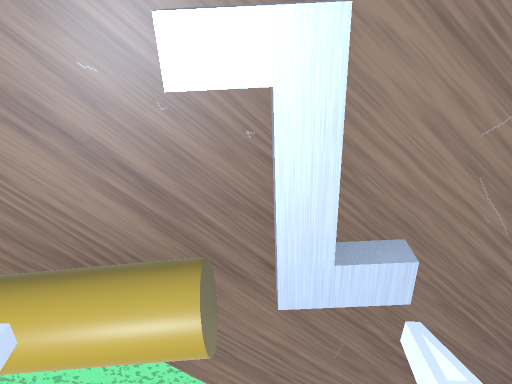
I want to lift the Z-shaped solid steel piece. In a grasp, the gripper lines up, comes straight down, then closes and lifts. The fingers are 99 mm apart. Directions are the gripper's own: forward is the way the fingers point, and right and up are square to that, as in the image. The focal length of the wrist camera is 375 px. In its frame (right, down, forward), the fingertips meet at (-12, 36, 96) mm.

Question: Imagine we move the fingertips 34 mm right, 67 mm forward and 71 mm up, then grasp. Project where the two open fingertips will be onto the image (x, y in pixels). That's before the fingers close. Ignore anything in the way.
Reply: (170, 10) and (473, 13)

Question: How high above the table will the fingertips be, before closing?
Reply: 6 mm

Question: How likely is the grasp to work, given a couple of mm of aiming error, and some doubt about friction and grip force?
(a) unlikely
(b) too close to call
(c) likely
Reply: a
